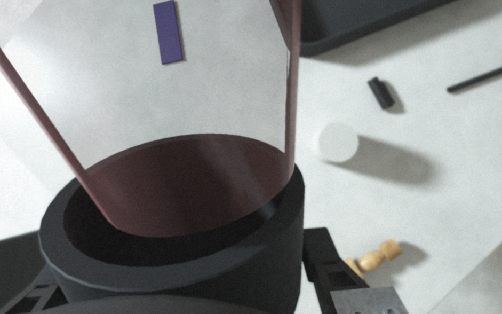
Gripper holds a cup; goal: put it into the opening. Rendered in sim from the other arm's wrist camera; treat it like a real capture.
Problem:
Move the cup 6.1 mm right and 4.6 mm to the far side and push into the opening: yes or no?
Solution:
No. That move goes the wrong way. Tilt the cup's tail end 6 degrees right and 3 degrees to the near side, pivoting on its tip. Shift the cup 6.1 mm left and 4.6 mm to the far side. Then slide it straight in.
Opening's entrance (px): (181, 182)
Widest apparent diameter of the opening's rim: 226 px
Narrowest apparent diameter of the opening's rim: 120 px
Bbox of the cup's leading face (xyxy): [103, 133, 294, 236]
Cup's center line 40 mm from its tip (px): (157, 16)
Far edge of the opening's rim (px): (176, 140)
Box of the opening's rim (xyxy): [63, 138, 285, 267]
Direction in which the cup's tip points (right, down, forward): [0.17, 0.89, 0.43]
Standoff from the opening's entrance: 5.2 mm
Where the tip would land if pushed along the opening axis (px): (203, 186)
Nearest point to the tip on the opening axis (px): (178, 167)
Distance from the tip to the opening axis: 7.6 mm
